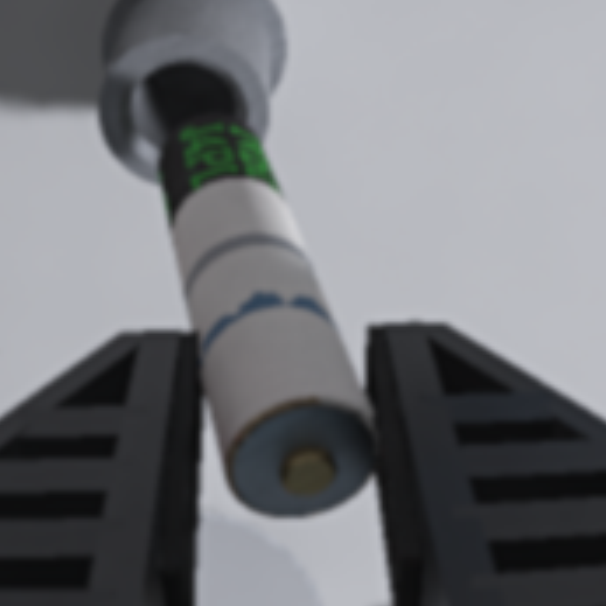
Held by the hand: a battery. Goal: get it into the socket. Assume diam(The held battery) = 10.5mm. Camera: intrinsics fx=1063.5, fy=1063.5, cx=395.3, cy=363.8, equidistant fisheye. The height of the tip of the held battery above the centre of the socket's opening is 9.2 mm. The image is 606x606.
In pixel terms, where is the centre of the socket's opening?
[183, 115]

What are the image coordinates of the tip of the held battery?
[210, 161]

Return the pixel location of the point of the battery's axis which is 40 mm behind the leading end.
[292, 424]

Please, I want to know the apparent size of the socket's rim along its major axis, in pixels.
107 px

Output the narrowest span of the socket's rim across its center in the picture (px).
95 px

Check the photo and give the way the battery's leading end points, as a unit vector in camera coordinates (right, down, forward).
[-0.28, -0.59, 0.76]

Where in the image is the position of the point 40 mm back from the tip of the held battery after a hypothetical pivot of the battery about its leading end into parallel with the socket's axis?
[187, 451]

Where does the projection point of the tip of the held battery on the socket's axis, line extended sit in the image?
[176, 157]

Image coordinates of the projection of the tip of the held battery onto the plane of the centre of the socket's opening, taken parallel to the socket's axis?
[214, 119]

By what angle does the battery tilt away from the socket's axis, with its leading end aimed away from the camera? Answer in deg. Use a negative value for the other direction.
4

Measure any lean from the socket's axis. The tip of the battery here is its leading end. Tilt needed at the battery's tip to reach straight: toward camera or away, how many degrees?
Toward, 4°

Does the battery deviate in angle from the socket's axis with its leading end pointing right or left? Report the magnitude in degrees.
Left, 10°

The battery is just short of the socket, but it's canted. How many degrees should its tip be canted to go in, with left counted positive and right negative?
-10°
